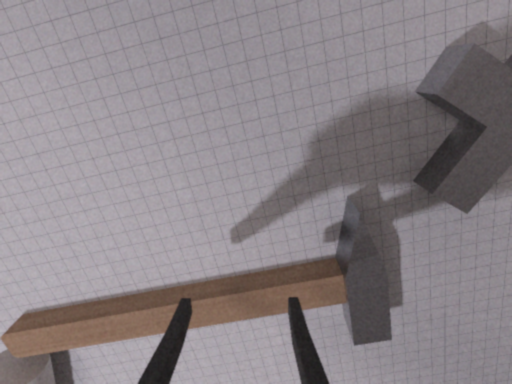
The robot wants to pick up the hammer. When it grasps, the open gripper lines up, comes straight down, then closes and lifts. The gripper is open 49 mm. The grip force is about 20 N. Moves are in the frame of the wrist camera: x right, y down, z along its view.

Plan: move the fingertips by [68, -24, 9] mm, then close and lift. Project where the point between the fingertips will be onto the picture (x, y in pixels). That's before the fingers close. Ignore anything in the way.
[366, 254]

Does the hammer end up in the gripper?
No
